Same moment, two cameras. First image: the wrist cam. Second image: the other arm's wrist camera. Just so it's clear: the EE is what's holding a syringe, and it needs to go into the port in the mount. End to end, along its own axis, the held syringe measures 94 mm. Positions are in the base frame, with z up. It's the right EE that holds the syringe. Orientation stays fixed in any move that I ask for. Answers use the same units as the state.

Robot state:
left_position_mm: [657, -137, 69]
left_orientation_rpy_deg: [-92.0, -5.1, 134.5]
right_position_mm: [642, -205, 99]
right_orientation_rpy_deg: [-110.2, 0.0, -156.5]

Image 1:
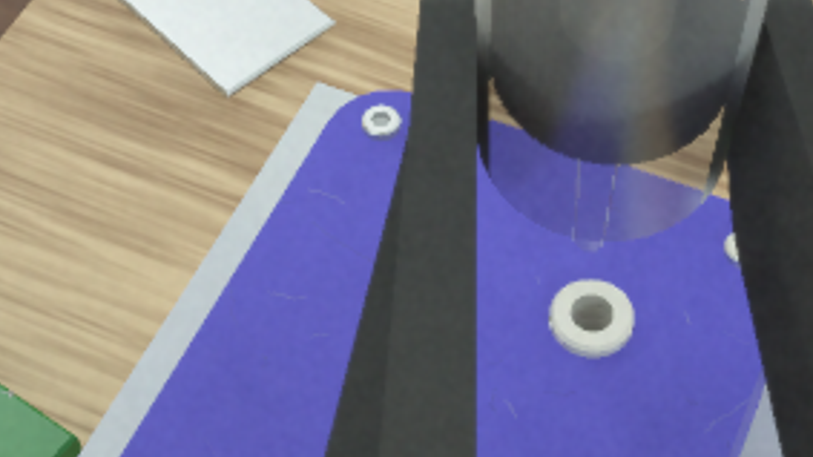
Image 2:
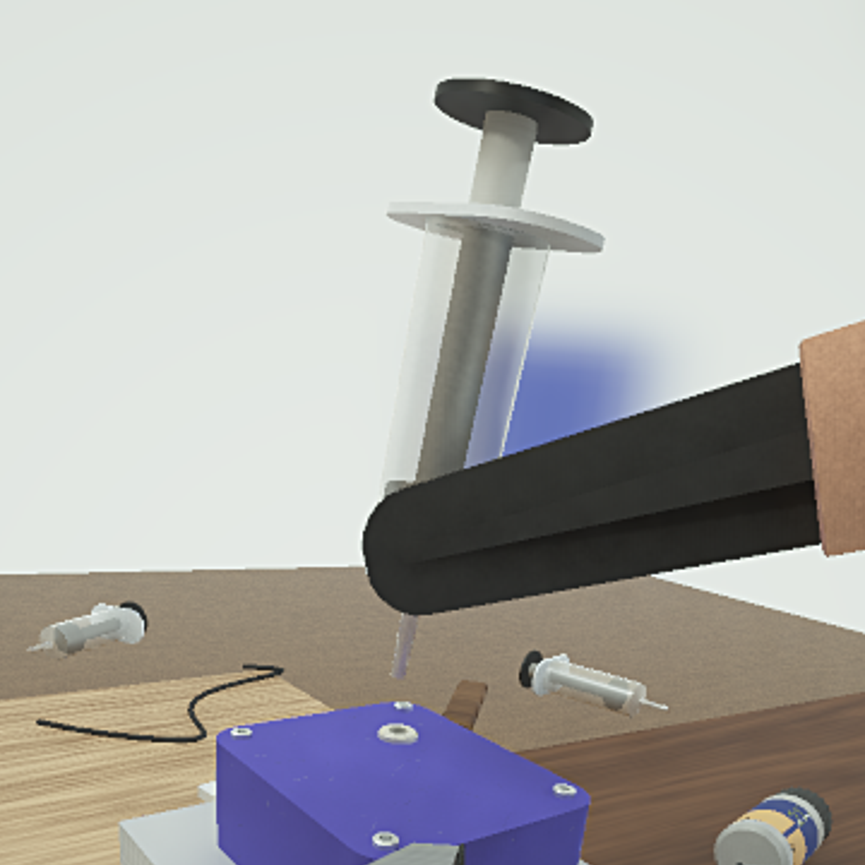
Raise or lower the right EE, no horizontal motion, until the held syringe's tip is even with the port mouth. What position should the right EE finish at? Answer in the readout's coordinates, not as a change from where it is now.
[642, -205, 87]
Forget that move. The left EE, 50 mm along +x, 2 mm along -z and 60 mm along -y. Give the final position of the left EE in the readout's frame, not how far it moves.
[707, -197, 67]
